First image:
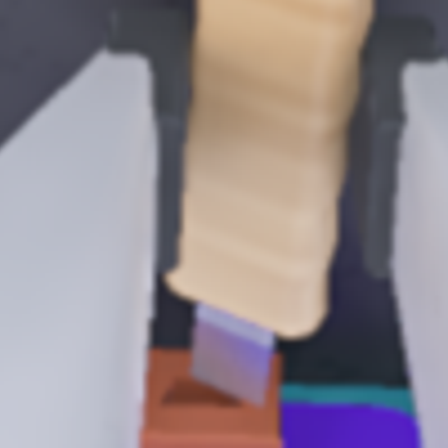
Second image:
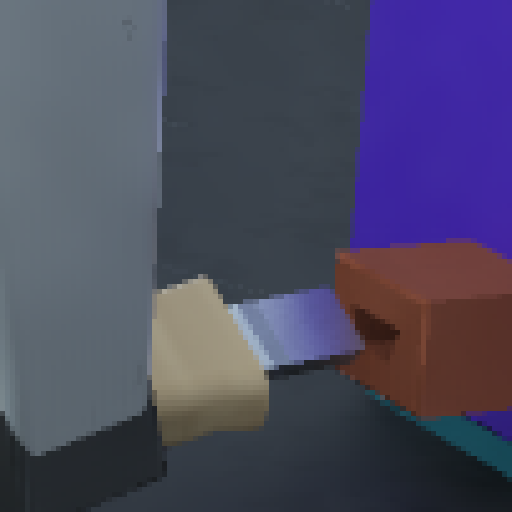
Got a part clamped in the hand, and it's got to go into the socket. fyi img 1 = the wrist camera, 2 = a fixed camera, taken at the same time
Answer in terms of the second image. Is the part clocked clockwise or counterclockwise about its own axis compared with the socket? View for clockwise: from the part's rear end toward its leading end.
Clockwise
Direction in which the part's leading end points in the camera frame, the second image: [0.86, -0.16, 0.48]
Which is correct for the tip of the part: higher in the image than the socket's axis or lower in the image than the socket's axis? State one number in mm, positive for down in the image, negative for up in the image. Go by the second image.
-1
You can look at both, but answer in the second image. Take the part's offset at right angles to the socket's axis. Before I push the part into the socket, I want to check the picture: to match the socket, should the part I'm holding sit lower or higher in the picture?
lower
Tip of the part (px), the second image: (344, 329)
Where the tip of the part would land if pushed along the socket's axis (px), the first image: (232, 390)
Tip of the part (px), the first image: (233, 381)
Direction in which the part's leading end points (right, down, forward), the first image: [-0.12, 0.90, 0.42]
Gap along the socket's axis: 1 mm
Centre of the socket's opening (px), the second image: (374, 334)
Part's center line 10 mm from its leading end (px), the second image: (236, 351)
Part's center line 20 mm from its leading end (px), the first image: (256, 205)
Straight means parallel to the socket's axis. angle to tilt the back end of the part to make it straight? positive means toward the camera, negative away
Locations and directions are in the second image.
+4°
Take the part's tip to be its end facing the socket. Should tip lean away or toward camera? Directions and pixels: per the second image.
away
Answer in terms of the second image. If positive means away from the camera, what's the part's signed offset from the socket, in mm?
+3 mm
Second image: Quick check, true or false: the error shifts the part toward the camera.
False
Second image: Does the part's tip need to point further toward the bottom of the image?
Yes
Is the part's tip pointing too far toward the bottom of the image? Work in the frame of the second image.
No
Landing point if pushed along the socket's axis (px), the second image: (356, 328)
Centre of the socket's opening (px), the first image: (201, 391)
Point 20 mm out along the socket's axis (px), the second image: (161, 355)
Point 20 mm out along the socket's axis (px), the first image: (213, 233)
